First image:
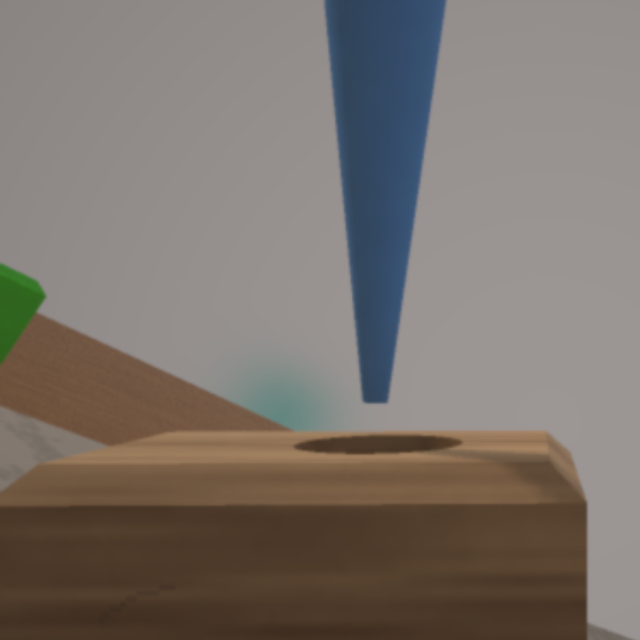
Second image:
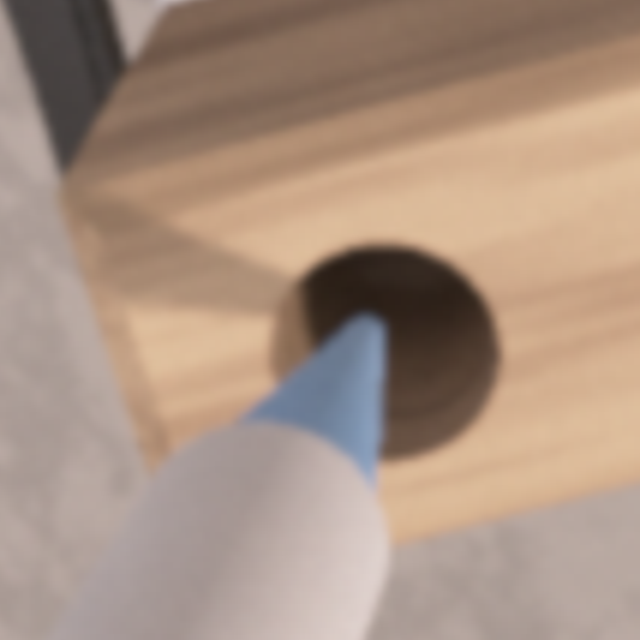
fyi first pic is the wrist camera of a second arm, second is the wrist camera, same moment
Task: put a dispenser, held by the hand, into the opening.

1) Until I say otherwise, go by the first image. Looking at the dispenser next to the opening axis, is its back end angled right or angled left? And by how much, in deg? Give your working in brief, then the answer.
Leading end at (375, 401)
20 mm back along its center line: (382, 87)
If it were straight, that would be at (368, 92)
The difference has a component of 14.2 px right
At about 16.02 px/mm, that's 14.2 / 16.02 = 0.9 mm
Its back end leans asin(0.9 / 20) = 3° that way, so its leading end points left
Answer: right, 3°

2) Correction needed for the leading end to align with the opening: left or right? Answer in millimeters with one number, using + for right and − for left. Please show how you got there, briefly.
Leading end at (375, 401), opening at (379, 443)
Gap along the axis ≈ 3.0 mm
Pushed straight in, it lands at (376, 447)
Its miss has a component of 3.6 px left
Scale that way ≈ 14.96 px/mm
Offset = 3.6 / 14.96 = 0.2 mm
Answer: +0.2

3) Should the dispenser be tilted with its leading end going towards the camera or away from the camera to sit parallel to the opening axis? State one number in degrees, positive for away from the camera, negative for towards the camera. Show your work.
If it were straight, the dispenser would be seen about 86° from end-on
It's seen about 82° from end-on
Its back end leans 86 - 82 = 4° towards the camera, so its leading end points away from the camera
Answer: -4

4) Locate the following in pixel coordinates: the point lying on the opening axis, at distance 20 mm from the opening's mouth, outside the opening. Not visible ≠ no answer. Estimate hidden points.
(373, 148)

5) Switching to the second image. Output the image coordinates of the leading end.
(366, 334)

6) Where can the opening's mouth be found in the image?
(384, 353)

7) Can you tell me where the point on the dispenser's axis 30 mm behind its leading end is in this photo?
(263, 541)

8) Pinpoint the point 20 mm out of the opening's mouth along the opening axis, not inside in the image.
(360, 502)

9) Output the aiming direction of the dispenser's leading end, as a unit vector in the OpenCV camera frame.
[0.10, -0.22, 0.97]

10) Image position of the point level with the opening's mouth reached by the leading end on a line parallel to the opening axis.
(369, 314)

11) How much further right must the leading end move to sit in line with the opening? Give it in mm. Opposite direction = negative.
+1.0

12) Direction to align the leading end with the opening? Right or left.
right

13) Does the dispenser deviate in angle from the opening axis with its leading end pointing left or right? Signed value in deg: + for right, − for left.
+5

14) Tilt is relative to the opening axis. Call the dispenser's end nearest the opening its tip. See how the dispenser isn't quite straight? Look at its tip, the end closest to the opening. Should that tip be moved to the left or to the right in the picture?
Left
